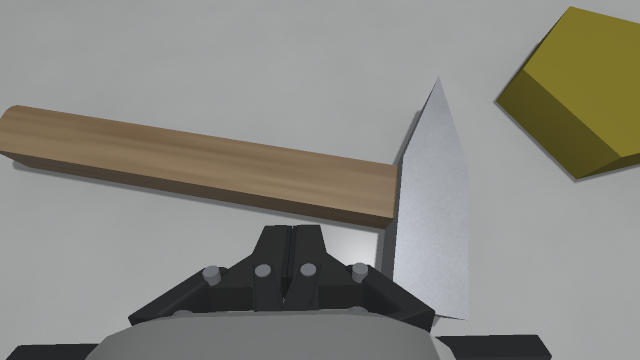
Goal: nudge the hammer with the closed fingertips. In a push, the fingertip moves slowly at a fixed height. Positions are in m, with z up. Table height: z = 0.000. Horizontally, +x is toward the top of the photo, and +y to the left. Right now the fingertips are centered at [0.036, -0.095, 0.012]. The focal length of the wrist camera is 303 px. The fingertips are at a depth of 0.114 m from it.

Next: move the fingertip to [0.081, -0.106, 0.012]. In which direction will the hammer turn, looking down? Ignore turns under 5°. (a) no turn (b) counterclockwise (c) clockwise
c

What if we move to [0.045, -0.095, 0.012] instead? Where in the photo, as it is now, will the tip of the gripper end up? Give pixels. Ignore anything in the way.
[293, 212]

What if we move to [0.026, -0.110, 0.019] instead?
[334, 261]

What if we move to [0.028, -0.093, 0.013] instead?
[287, 256]

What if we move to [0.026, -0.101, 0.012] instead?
[310, 263]
